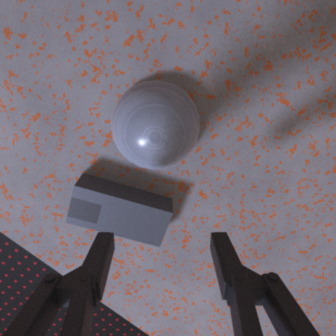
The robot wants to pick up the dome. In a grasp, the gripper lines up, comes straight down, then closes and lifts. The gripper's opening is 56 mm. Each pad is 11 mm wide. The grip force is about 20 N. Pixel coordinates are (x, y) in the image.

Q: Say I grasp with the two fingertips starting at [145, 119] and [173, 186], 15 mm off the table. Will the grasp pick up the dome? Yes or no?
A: No
